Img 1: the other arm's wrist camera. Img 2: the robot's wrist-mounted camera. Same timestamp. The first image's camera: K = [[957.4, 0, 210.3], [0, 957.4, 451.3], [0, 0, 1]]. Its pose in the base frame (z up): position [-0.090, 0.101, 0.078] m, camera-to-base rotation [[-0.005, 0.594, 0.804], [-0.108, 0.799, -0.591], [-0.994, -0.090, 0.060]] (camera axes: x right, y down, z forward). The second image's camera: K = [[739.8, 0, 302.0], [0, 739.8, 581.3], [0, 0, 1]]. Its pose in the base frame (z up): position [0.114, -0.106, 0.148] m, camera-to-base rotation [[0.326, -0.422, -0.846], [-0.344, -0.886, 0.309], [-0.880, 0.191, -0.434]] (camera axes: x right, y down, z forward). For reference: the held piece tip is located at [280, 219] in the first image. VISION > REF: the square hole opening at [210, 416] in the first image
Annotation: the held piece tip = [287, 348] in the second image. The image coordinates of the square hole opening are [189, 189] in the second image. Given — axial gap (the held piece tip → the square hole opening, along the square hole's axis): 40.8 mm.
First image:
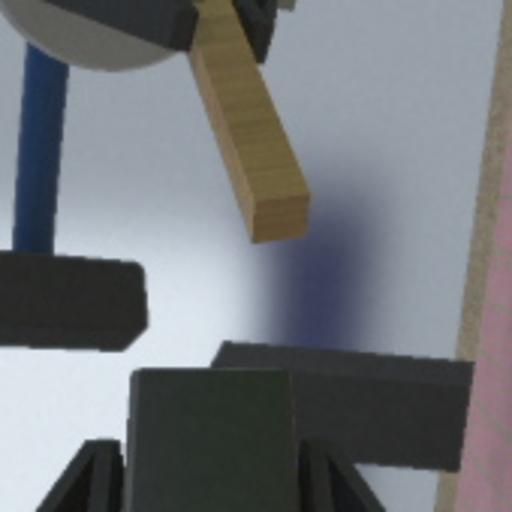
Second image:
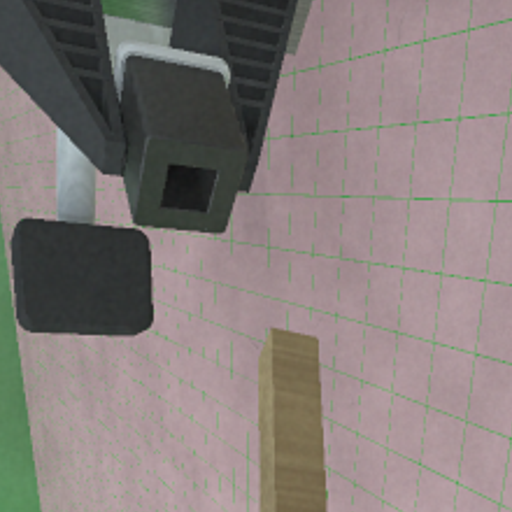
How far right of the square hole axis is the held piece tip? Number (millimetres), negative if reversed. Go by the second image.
10.1
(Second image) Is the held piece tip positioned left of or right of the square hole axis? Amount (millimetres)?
Right, 10.1 mm
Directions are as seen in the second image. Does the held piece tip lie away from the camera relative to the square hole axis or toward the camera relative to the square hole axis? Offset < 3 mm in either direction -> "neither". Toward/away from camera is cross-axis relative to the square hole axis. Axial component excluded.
Away
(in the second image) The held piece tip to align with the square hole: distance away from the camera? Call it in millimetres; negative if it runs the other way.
-5.1
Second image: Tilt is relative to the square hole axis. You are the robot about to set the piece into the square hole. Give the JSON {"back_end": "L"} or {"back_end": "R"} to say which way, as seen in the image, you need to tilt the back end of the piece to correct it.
{"back_end": "R"}
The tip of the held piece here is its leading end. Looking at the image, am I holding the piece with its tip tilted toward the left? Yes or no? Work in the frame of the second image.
No
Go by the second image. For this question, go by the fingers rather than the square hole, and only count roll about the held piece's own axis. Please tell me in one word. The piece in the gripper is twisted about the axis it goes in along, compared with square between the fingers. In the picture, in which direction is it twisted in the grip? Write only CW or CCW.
CW
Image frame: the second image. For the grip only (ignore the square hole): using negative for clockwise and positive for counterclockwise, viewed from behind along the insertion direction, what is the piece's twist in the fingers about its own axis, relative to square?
-18°
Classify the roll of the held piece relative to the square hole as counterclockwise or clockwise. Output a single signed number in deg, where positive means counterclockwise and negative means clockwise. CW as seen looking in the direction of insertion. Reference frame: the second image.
1
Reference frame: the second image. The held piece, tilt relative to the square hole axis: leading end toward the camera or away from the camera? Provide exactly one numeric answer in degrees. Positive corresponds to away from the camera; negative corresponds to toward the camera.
4
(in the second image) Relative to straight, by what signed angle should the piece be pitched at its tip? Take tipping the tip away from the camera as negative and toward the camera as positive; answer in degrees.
+4°
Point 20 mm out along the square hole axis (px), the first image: [210, 311]
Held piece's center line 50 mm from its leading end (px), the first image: [213, 43]
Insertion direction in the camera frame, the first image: [0.00, 0.80, -0.59]
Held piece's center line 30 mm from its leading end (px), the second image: [291, 483]
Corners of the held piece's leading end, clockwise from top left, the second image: [271, 327], [318, 337], [302, 368], [258, 359]
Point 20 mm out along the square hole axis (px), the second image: [208, 262]
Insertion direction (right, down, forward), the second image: [-0.25, -0.90, 0.35]
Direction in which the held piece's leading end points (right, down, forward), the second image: [-0.03, -0.91, 0.40]
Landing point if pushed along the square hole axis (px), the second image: [241, 196]
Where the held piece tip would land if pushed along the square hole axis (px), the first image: [293, 417]
